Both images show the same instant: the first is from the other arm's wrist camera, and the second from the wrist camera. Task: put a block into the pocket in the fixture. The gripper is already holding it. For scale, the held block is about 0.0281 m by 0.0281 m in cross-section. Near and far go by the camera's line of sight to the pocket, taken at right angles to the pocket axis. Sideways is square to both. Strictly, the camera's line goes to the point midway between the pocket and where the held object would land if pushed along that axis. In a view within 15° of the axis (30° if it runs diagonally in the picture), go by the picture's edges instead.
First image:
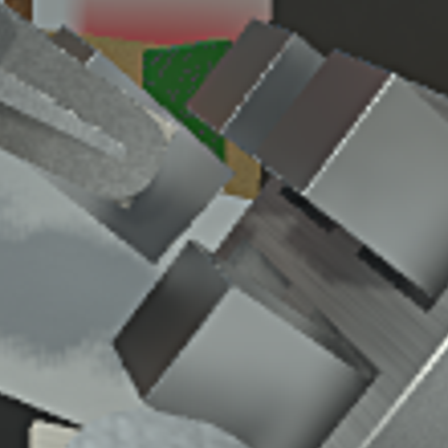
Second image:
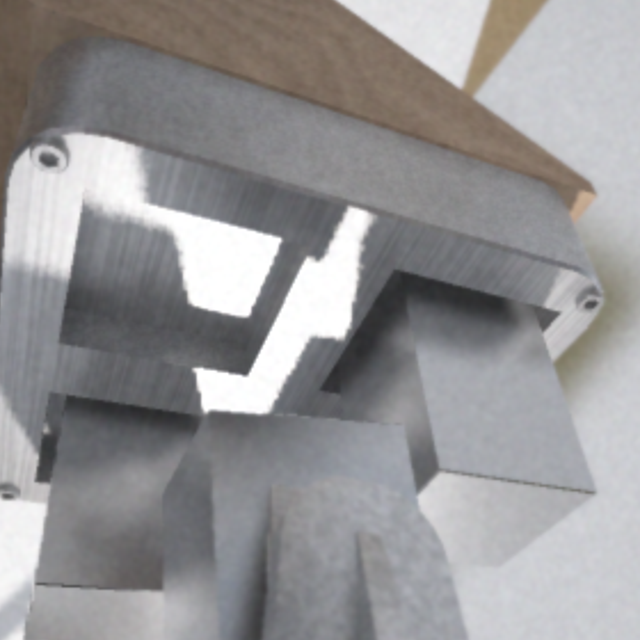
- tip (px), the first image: [173, 198]
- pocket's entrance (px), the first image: [225, 312]
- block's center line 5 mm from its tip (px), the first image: [159, 187]
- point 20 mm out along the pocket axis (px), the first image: [165, 272]
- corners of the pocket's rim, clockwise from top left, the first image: [244, 236], [292, 283], [204, 396], [166, 338]
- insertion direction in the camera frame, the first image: [0.77, 0.49, 0.41]
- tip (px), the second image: [277, 459]
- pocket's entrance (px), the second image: [179, 297]
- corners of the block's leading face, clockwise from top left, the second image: [208, 406], [403, 423], [327, 497], [162, 491]
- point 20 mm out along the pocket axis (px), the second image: [173, 393]
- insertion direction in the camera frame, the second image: [-0.09, -0.79, 0.60]
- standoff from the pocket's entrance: 29.7 mm
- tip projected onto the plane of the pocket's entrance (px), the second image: [271, 314]
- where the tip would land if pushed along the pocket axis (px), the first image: [262, 262]
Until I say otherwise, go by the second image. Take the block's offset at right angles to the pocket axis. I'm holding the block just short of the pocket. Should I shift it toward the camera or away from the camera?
I should shift it toward the camera.
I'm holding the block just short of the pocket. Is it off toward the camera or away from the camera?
It's off away from the camera.
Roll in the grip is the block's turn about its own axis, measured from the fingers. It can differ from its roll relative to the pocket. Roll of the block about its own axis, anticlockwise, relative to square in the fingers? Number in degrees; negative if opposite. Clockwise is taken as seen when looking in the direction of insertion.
1
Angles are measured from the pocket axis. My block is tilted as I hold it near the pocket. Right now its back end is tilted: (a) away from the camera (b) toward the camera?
a
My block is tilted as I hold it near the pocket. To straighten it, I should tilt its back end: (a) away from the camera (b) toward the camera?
b
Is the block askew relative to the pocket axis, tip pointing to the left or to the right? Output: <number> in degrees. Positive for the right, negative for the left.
-3
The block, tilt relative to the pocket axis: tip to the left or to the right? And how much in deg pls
3° left
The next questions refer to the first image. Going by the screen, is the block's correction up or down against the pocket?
The correction is down on the screen.
